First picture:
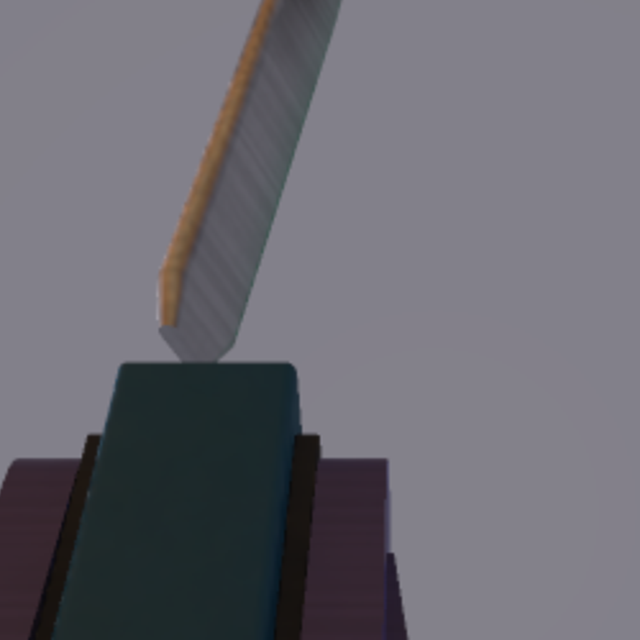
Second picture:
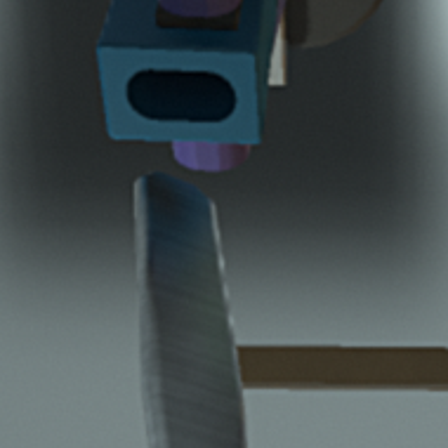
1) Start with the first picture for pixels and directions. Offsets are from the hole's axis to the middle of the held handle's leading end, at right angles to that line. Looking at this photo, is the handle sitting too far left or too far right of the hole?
It's sitting too far left.

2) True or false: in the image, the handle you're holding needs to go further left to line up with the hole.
False

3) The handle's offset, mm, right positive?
-4.0 mm

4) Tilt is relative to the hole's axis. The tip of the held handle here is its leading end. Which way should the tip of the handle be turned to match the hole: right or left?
Right

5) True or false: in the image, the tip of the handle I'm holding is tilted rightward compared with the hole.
False

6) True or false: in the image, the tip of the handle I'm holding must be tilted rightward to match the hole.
True

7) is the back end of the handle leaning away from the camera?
no
